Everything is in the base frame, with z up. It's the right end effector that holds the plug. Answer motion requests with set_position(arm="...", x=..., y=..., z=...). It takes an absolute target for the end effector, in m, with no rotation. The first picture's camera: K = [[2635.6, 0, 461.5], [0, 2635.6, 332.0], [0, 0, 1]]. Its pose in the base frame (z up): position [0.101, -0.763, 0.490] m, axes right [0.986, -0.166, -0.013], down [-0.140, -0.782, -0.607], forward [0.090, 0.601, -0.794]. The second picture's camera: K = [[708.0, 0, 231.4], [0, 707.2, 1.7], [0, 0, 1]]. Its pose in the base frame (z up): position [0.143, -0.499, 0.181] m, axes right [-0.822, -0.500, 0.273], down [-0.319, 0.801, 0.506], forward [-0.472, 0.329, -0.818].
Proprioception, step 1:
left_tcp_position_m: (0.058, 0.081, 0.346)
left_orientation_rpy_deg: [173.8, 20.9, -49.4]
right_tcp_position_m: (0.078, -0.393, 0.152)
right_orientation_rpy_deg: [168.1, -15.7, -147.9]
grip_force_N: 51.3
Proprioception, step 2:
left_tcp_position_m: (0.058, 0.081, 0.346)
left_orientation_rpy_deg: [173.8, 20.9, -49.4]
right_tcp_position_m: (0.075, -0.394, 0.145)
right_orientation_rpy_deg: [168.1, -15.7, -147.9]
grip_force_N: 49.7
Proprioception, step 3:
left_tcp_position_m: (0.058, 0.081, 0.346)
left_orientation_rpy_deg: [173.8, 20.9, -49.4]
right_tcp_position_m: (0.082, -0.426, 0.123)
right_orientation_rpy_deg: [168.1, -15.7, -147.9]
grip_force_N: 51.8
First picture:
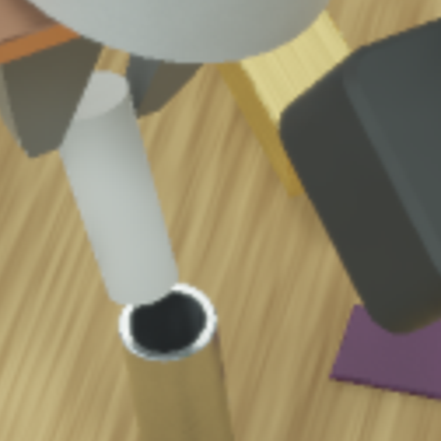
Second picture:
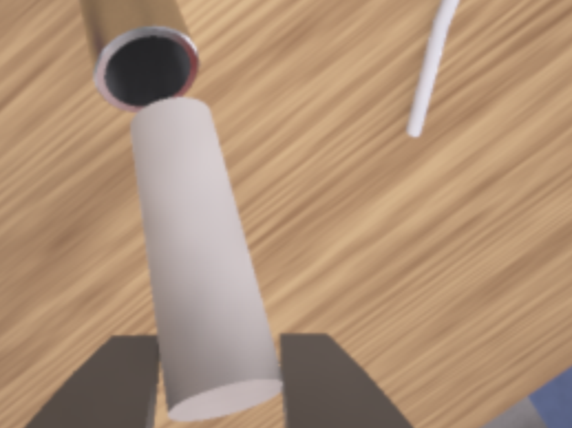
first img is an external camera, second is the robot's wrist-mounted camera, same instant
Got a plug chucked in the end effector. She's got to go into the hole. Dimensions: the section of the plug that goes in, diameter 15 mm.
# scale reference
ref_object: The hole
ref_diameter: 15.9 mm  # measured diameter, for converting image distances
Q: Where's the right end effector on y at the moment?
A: -0.426
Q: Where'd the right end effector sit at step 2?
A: (0.075, -0.394, 0.145)
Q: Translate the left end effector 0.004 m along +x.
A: set_position(arm="left", x=0.062, y=0.081, z=0.346)
